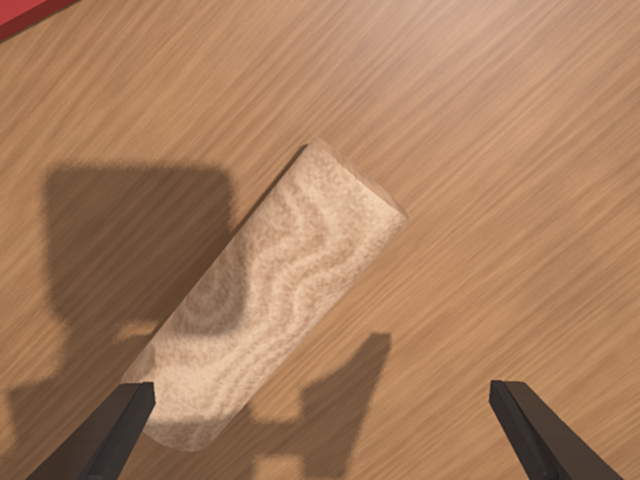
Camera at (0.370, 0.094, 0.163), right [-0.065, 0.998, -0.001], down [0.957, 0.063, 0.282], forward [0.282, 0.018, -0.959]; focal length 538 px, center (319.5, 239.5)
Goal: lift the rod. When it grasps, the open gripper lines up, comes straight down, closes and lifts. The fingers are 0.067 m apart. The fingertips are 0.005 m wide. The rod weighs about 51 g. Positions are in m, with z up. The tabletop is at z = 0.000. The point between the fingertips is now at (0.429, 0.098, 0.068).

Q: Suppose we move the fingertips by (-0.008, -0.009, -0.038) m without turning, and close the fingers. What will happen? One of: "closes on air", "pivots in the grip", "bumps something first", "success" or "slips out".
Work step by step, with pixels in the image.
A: Open fingertips: (162, 285) and (416, 283)
Their height above the table: 0.030 m
Way in: clear.
The fingers overlap it by 0.004 m from their tips.
They meet a corner or a slope.
That's too steep for friction to hold.
Answer: slips out
